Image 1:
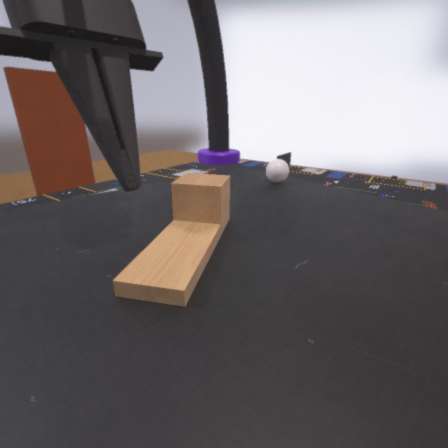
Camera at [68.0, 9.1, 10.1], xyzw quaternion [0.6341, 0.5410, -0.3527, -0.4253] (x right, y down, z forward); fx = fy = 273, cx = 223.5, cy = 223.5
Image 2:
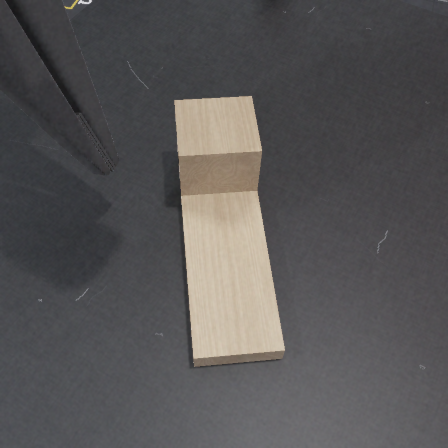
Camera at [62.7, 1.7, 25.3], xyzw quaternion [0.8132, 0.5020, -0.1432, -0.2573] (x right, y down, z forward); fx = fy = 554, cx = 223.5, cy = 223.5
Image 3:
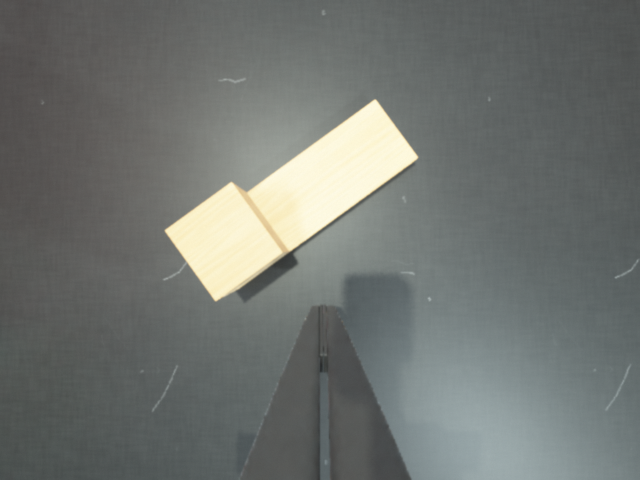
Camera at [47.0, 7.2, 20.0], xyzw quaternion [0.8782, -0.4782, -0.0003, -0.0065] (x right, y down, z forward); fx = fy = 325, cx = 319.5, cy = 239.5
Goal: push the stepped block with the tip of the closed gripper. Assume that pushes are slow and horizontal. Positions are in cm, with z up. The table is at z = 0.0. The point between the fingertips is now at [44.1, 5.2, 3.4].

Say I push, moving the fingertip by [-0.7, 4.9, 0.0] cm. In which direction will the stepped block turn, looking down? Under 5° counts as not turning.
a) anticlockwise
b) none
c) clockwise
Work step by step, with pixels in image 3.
The push goes from [323, 312] to [235, 270].
In image 3, it goes mostly left.
The center of mass is at [272, 216]. Projected to the push's height, it's at [267, 213].
The push's line passes below the center of mass.
Pushing left, below the center of mass, turns it clockwise.
Answer: c
